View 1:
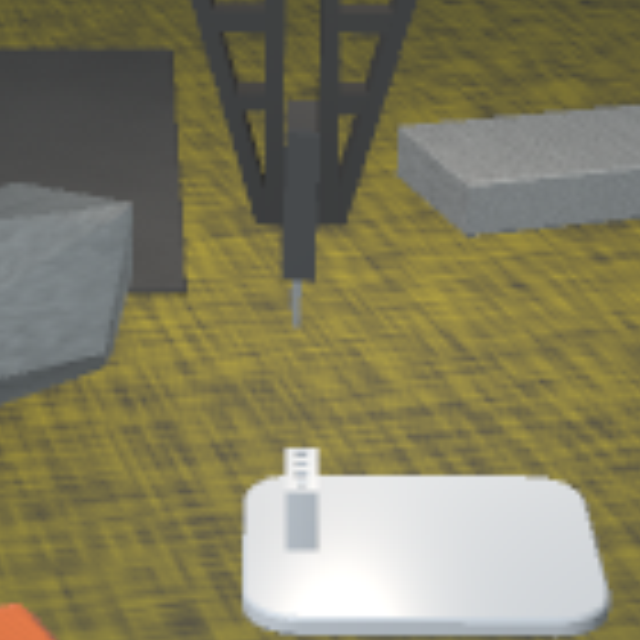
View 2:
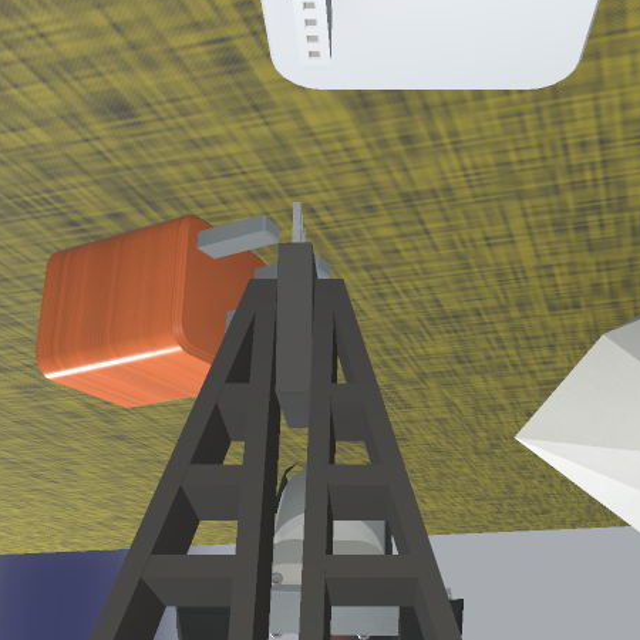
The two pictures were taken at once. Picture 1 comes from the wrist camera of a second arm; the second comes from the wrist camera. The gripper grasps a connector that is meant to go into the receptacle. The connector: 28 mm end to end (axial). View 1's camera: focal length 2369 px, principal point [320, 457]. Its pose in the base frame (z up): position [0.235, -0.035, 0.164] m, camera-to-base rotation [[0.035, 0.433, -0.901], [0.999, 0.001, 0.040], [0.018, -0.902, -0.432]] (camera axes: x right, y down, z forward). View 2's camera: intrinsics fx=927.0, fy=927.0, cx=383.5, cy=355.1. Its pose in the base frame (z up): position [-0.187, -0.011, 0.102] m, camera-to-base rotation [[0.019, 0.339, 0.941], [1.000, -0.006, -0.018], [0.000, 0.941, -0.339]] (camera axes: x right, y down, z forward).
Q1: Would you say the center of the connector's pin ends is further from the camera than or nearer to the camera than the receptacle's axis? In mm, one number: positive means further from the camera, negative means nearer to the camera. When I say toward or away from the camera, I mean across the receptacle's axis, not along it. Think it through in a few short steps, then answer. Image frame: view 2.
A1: View 2: tip at [300, 223], receptacle at [312, 31]
View 1: tip at [295, 311], receptacle at [302, 469]
Let g be the gap along the axis, d the offset away from view 2's camera, and s the offset to the right in view 2
s ≈ -0.8 mm
In view 2 it looks 25.6 mm out along the axis: 0.78 g + 0.63 d = 25.6
In view 1 it looks 21.9 mm out along the axis: 0.9 g - 0.44 d - 0.04 s = 21.9
Solving: g = 27.5 mm, d = 6.6 mm
Answer: 6.6
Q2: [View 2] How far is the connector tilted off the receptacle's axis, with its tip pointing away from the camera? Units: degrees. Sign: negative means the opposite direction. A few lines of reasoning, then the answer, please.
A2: If it were straight, the connector would be seen about 62° from end-on
It's seen about 61° from end-on
Its back end leans 62 - 61 = 1° nearer to the camera, so its tip points further from the camera
Answer: 1
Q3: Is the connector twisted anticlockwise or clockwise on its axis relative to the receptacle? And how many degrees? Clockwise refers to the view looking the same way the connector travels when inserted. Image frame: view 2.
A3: 0 degrees
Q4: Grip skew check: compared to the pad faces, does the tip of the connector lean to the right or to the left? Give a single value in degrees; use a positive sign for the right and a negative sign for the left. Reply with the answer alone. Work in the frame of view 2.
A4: -1
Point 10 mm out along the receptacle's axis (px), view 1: [303, 406]
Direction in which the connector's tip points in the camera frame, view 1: [-0.04, 0.91, 0.41]
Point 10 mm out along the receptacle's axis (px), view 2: [310, 89]
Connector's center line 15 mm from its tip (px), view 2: [299, 320]
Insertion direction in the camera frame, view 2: [0.00, -0.94, 0.34]
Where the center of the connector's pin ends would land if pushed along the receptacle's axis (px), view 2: [305, 60]
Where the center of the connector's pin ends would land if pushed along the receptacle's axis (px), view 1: [292, 488]
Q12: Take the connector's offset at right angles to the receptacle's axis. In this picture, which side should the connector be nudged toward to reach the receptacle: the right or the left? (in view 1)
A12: It should be nudged toward the right.
